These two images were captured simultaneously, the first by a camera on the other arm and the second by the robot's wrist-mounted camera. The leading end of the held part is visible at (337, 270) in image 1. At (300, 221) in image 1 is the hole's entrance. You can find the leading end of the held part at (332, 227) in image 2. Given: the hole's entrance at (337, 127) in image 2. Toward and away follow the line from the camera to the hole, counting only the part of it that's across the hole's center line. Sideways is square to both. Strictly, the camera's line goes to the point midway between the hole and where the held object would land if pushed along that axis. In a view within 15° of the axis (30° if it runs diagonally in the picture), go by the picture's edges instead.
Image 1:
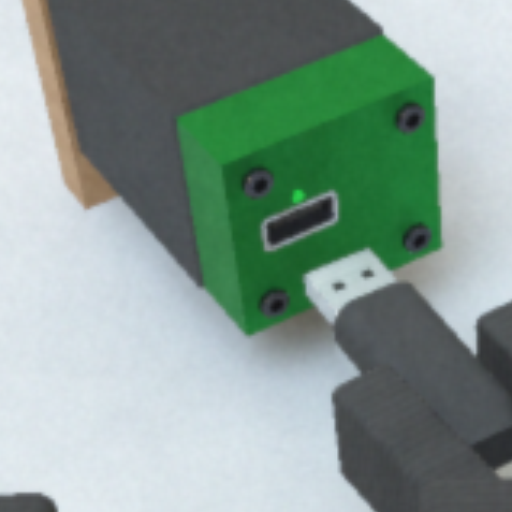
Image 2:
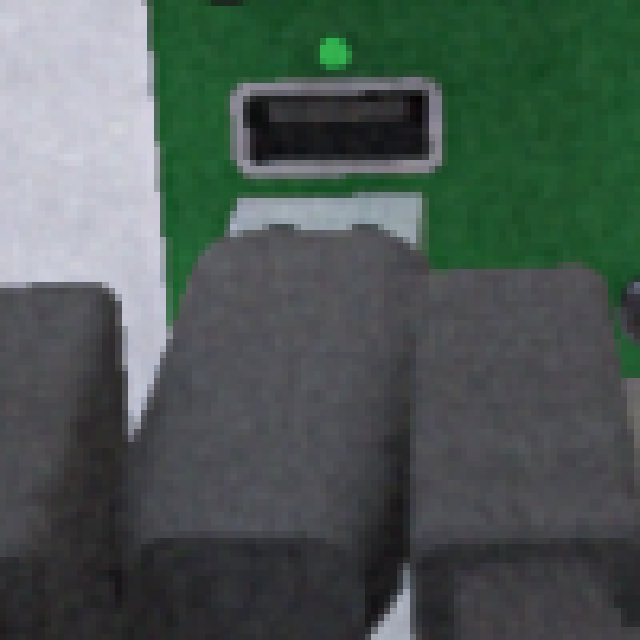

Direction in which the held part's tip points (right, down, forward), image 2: [0.03, -0.34, 0.94]
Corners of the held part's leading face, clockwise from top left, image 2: (238, 196), (424, 194), (426, 259), (242, 260)
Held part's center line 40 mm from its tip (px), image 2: (261, 529)
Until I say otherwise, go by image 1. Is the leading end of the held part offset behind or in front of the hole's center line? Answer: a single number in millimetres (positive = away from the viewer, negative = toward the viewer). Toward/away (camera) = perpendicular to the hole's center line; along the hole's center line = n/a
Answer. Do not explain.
+2.7
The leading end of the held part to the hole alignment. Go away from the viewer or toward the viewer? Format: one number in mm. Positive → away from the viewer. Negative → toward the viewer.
-2.7
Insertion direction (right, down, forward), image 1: [-0.53, -0.57, 0.63]
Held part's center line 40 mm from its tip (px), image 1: (466, 421)
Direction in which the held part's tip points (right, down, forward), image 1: [-0.50, -0.59, 0.63]
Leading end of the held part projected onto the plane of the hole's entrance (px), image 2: (340, 168)
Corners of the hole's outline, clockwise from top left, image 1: (265, 223), (332, 194), (334, 218), (268, 247)
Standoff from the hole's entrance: 11.1 mm
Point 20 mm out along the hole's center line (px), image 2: (322, 235)
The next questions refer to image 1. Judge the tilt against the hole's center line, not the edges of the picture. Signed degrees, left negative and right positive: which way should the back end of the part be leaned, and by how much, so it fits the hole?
+3°
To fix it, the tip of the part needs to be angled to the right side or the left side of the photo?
It needs to be angled to the left side.
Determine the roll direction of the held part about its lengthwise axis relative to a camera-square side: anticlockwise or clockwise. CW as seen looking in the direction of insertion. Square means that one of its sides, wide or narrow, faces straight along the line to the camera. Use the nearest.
Clockwise
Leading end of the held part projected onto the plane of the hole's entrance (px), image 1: (302, 235)
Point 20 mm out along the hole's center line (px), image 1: (364, 286)
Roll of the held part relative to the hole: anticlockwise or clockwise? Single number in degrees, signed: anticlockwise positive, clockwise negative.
0
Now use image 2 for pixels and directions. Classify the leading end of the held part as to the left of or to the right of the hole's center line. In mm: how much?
Right, 0.6 mm
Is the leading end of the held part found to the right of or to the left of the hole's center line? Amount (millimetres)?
Right, 0.6 mm
